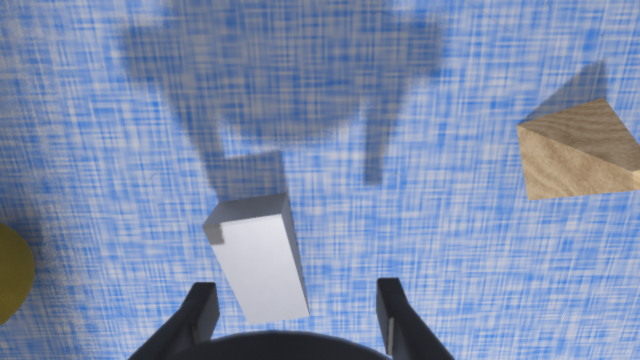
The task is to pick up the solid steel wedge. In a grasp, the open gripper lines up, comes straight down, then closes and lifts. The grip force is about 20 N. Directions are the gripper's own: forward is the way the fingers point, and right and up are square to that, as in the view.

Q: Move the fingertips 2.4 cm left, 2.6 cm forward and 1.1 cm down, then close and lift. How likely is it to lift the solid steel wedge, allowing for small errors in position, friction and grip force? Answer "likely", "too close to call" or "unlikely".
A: unlikely

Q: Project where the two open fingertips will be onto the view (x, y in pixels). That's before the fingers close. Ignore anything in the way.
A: (186, 285) and (318, 281)

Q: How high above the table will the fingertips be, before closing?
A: 2.4 cm
